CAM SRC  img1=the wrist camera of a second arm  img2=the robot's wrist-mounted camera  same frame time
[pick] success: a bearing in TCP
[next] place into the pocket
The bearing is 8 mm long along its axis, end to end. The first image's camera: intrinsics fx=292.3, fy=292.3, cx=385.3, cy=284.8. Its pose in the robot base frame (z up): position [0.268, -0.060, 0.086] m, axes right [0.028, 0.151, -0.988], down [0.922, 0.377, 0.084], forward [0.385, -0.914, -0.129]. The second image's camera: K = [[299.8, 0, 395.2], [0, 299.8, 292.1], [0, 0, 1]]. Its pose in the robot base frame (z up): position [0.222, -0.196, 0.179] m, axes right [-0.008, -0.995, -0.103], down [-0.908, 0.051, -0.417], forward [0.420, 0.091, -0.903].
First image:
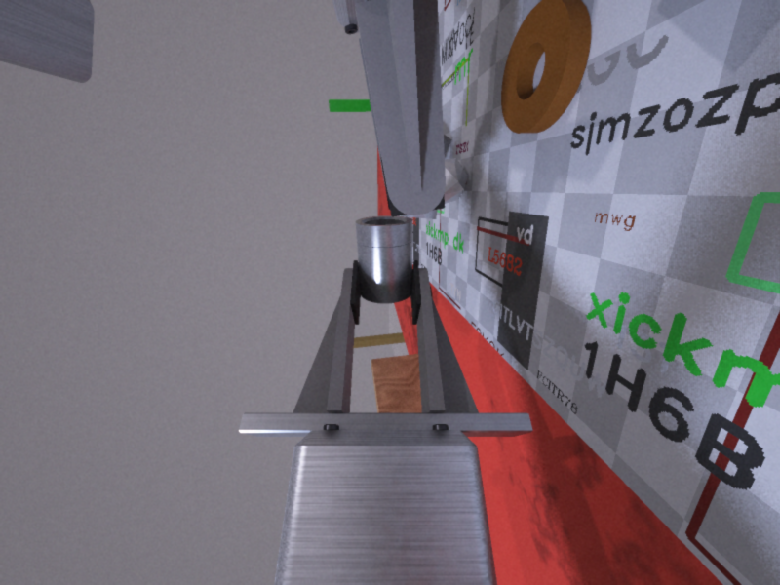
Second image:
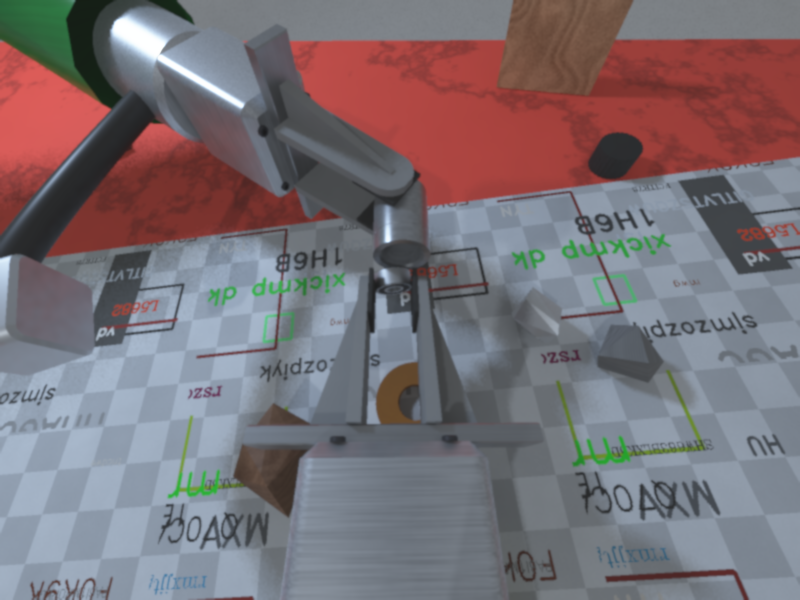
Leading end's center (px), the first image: (415, 217)
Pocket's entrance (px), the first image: (383, 220)
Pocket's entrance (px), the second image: (401, 256)
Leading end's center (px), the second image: (391, 274)
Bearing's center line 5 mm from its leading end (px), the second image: (393, 284)
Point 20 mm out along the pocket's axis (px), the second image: (402, 298)
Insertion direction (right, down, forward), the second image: [-0.01, -0.91, 0.42]
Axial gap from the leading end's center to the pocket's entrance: 1.7 mm
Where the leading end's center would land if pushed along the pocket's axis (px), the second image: (391, 271)
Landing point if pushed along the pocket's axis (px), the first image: (415, 221)
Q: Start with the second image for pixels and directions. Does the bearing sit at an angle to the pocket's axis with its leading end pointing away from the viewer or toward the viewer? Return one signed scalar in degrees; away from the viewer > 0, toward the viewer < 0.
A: -7.5
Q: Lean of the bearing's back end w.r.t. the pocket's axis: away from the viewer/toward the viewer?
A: Away
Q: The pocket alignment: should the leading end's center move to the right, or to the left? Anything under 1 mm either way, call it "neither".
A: Right
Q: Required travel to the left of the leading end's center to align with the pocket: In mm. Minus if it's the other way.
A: -4.5
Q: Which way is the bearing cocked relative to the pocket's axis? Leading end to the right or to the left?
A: Left
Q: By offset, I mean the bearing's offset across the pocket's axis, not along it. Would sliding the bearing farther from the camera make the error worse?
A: Yes
